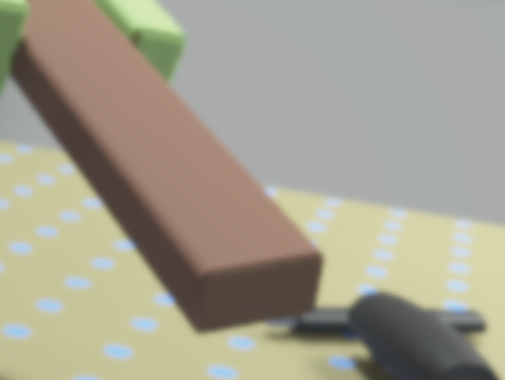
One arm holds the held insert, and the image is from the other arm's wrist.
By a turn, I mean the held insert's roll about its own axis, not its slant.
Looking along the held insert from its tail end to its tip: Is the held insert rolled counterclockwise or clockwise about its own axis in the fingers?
clockwise
